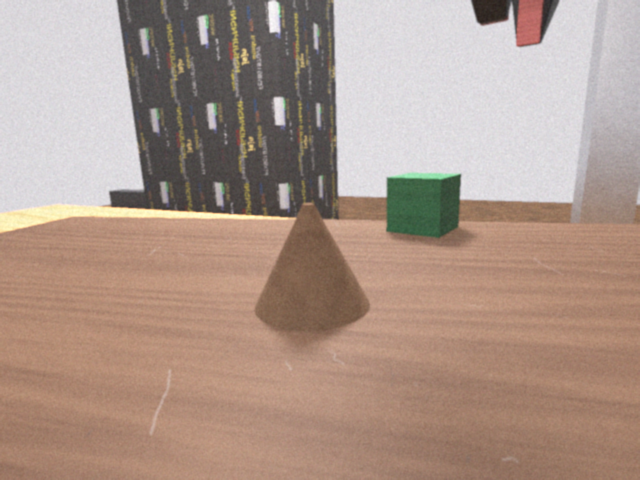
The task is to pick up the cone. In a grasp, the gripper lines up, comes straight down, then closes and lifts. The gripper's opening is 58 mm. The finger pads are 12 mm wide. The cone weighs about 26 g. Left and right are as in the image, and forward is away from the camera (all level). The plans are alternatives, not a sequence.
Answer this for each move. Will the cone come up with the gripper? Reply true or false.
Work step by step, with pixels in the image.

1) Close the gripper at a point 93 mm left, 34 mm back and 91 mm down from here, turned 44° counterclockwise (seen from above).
Open fingertips: [327, 222] and [341, 250]
Their height above the table: 34 mm
Way in: clear.
The fingers overlap it by 9 mm from their tips.
They meet a corner or a slope.
That's too steep for friction to hold.
Answer: false

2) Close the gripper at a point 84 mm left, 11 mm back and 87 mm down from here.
Open fingertips: [314, 226] and [379, 208]
Their height above the table: 38 mm
Way in: a finger hits the cone at [311, 204].
Answer: false
